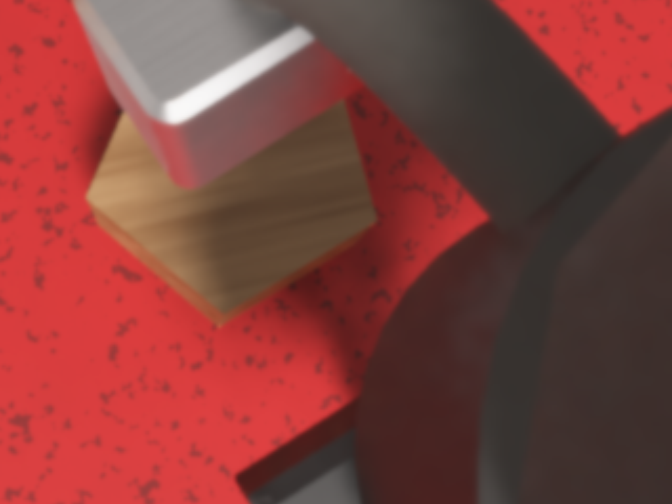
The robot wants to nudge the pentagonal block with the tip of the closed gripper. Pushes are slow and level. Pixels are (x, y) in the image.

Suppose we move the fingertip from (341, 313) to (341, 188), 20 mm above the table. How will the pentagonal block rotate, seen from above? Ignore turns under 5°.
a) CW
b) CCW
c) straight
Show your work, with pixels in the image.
In the image, it goes mostly up.
The center of mass is at (231, 180).
The push's line passes right of the center of mass.
Pushing up, right of the center of mass, turns it counterclockwise.
Answer: b
